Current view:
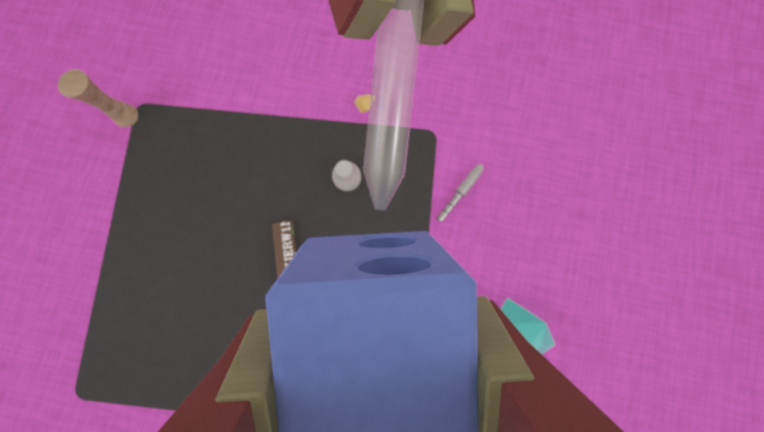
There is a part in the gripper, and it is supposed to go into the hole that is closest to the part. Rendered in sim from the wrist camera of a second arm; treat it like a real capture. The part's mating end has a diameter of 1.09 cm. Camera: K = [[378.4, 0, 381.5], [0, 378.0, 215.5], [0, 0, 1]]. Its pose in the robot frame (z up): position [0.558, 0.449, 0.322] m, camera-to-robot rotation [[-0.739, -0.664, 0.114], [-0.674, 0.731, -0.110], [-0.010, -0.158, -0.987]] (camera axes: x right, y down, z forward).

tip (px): [379, 209]
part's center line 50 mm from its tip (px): [400, 15]
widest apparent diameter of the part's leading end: 10 px
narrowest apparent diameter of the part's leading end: 1 px
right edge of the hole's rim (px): [415, 239]
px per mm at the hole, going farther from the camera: 0.8
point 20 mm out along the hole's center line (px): [383, 163]
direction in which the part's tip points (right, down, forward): [-0.11, 0.99, 0.07]
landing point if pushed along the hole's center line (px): [381, 238]
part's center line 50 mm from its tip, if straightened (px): [369, 8]

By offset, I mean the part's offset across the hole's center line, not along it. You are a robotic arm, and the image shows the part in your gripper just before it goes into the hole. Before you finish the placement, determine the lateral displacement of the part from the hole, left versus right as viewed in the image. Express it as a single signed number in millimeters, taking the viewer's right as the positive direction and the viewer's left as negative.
-1 mm

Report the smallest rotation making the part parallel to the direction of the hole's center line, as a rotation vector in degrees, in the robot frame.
[-5, -1, 9]

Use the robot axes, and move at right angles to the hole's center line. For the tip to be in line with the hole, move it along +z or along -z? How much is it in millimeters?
+z, 3 mm

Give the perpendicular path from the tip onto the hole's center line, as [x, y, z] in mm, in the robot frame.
[-1.8, -0.3, 3.5]

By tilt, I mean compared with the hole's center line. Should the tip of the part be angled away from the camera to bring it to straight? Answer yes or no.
yes

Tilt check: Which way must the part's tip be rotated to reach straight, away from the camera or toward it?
The tip must be rotated 4.3° away from the camera.

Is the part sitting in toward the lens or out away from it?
out

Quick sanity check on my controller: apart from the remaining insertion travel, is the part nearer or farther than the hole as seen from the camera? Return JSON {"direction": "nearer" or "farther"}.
{"direction": "farther"}
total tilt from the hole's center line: 10.0°
